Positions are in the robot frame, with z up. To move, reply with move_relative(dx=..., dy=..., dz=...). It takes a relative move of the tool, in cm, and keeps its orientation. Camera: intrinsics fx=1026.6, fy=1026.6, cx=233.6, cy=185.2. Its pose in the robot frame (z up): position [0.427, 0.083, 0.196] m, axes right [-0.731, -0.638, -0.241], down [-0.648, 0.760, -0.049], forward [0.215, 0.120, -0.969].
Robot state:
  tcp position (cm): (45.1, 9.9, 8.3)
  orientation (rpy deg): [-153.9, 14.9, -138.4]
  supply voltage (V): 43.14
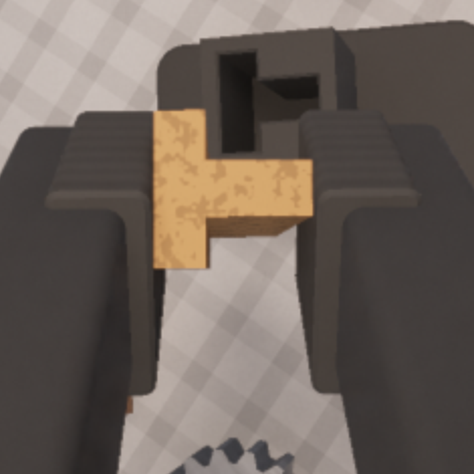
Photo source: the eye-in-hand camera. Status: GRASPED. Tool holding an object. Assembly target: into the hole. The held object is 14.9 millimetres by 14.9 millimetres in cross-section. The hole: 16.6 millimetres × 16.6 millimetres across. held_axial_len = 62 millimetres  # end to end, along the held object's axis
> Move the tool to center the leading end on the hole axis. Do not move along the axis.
move_relative(dx=1.0, dy=-1.8, dz=0.0)
